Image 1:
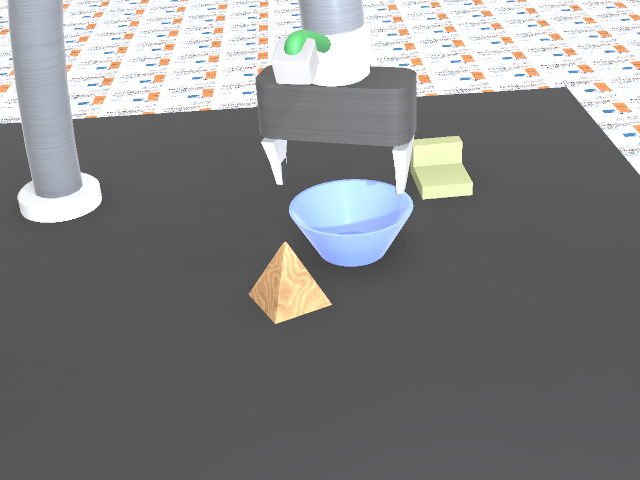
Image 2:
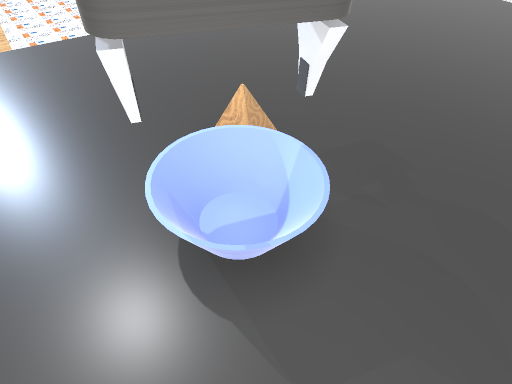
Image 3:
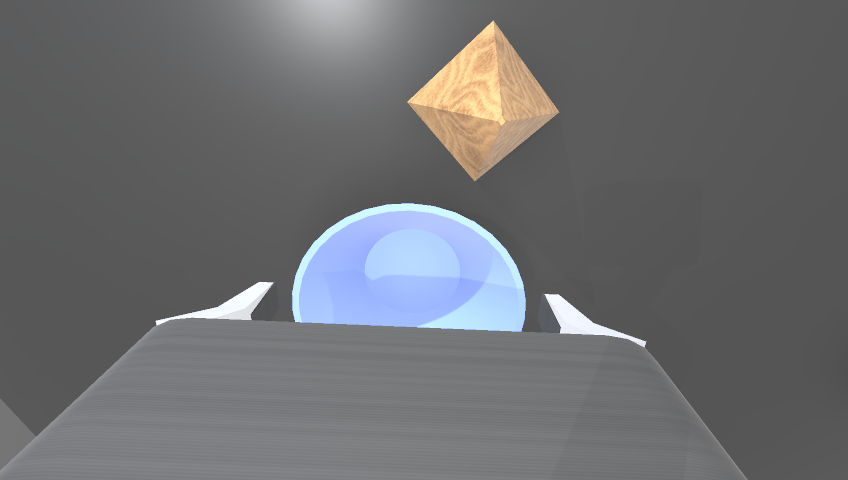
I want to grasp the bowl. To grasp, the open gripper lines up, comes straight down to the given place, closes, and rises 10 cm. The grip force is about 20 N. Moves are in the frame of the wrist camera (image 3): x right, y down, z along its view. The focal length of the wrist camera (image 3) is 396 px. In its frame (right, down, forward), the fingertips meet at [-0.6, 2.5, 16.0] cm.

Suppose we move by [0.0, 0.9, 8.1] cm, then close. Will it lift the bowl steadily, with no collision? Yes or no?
No
